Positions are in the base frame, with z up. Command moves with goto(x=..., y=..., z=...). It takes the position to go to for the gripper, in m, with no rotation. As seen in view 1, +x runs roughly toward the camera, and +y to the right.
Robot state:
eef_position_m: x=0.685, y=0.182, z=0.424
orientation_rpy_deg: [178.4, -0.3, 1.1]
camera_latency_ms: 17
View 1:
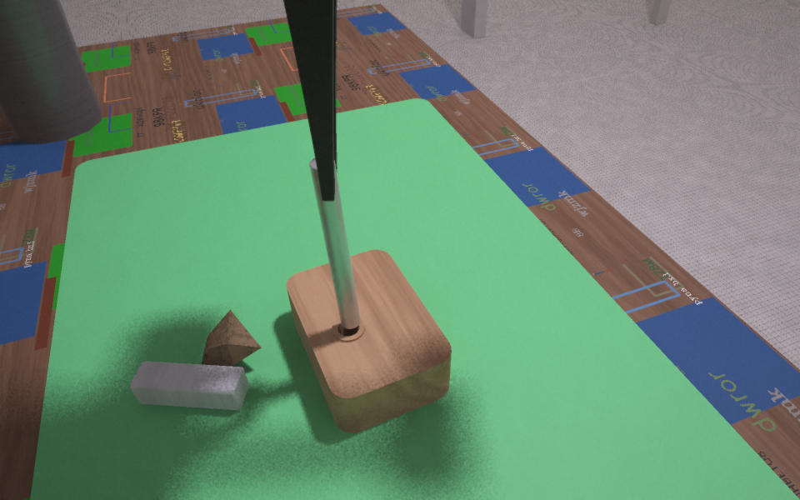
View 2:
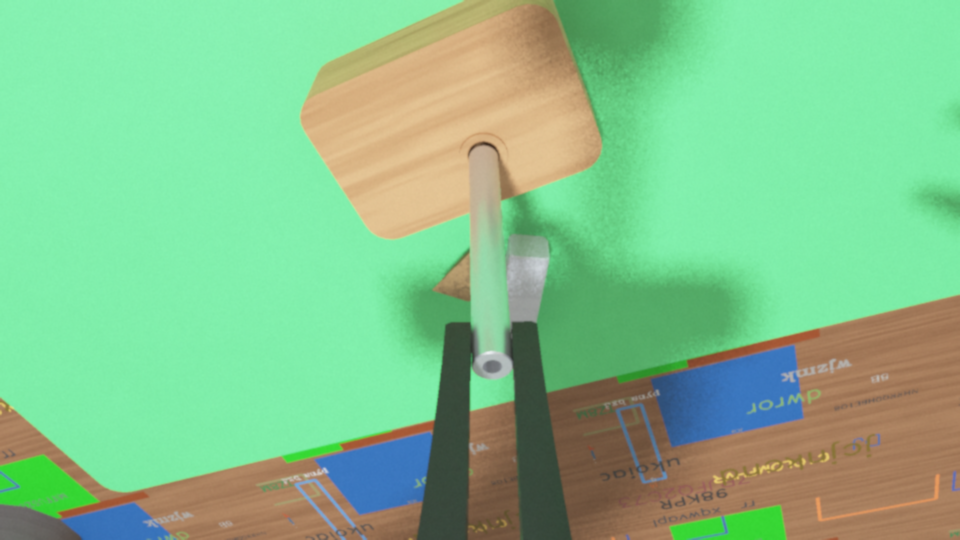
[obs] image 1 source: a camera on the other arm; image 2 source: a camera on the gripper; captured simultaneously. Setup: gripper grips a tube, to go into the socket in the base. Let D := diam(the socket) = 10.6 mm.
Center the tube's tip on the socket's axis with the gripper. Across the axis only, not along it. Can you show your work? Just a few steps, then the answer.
Now at x=0.685, y=0.182, z=0.424
Move by x=0.000, y=-0.002, z=0.000
x: 0.685 + 0.000 = 0.685
y: 0.182 - 0.002 = 0.180
z: 0.424 + 0.000 = 0.424
So: goto(x=0.685, y=0.180, z=0.424)

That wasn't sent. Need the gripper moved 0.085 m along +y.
goto(x=0.685, y=0.267, z=0.424)
